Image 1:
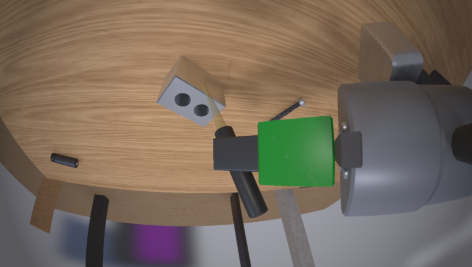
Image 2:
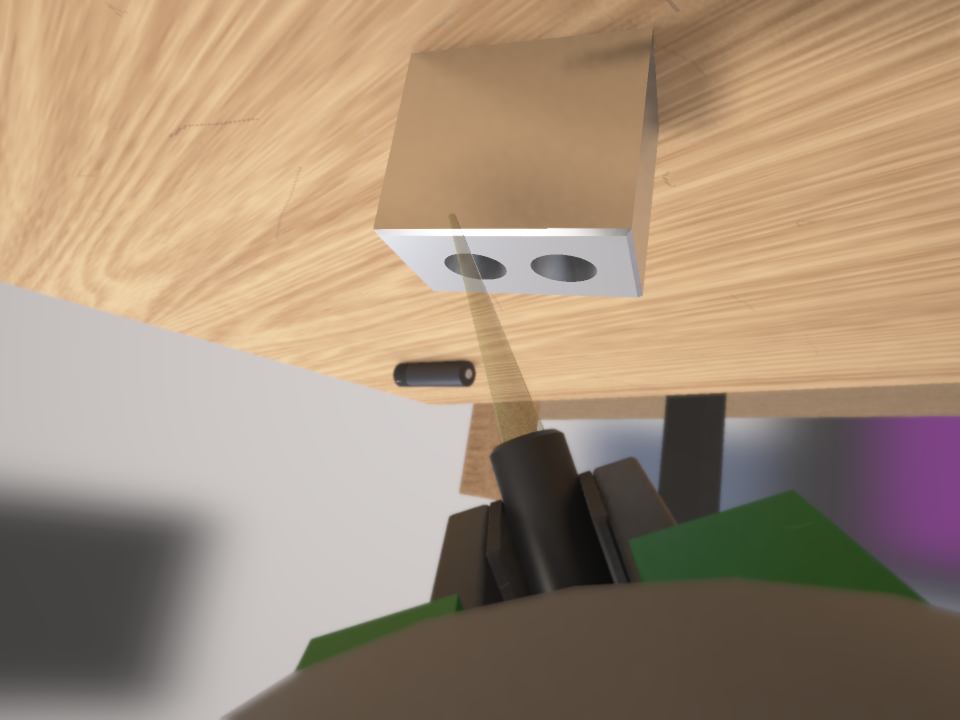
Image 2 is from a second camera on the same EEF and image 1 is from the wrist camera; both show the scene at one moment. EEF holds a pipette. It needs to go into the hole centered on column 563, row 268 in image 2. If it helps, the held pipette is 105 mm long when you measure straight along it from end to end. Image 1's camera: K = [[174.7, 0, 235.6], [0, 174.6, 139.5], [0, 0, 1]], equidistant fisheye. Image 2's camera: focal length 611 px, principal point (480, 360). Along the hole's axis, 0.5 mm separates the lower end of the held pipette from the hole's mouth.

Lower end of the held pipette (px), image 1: (203, 82)
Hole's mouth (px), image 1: (201, 110)
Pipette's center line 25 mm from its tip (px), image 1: (213, 107)
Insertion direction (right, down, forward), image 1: [-0.15, -0.75, 0.64]
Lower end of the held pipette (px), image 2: (451, 215)
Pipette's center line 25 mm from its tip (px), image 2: (490, 335)
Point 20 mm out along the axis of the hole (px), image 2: (551, 357)
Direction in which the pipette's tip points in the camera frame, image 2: [-0.29, -0.91, 0.29]
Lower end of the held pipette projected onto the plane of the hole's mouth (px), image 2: (452, 213)
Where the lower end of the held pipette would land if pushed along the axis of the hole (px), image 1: (203, 81)
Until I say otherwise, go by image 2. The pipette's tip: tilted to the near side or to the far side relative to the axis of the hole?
Far side
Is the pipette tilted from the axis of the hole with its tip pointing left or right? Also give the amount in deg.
25.6° left
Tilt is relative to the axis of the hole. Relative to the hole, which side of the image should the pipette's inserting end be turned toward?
Right
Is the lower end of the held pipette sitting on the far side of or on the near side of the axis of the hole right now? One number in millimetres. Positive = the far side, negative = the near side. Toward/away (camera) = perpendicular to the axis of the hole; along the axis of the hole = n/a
-17.8
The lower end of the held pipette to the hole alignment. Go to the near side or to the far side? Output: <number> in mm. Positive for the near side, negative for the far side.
-17.8
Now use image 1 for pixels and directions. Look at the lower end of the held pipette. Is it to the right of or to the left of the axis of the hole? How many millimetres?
1.4 mm right
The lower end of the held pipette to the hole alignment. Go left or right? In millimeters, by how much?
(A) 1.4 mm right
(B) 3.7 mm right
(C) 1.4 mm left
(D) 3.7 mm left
C
